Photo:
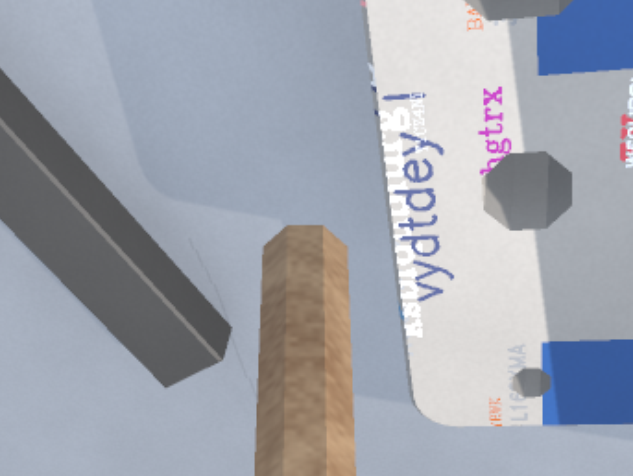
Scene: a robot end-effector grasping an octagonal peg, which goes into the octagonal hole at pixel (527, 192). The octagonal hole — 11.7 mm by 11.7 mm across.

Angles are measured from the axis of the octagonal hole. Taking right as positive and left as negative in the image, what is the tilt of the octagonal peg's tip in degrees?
-8°
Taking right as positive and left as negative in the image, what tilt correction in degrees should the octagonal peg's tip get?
8°
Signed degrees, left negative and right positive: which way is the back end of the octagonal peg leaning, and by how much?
+8°
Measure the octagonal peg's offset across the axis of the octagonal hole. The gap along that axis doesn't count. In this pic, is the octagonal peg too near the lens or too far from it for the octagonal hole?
Too far
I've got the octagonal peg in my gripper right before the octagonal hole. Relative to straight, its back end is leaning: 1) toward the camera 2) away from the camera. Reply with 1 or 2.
1
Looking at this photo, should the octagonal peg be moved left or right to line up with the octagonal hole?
It should be moved right.
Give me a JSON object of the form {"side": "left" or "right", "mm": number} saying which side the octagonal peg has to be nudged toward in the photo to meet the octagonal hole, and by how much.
{"side": "right", "mm": 28}
